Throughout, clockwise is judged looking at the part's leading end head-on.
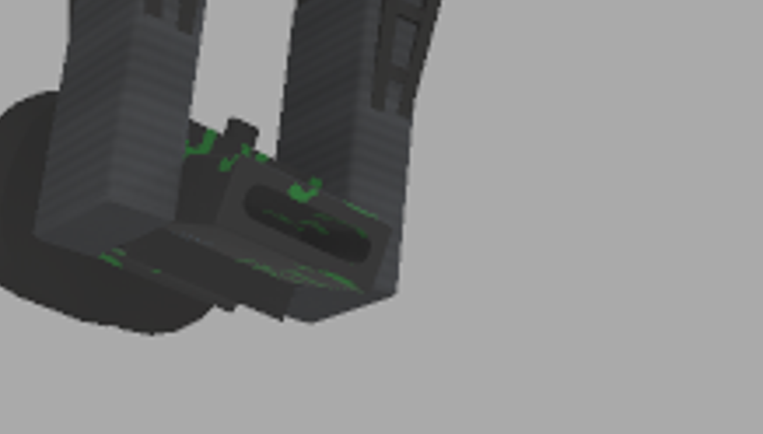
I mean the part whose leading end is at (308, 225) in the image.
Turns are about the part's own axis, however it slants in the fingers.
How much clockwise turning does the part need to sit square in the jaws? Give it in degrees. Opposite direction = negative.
-5
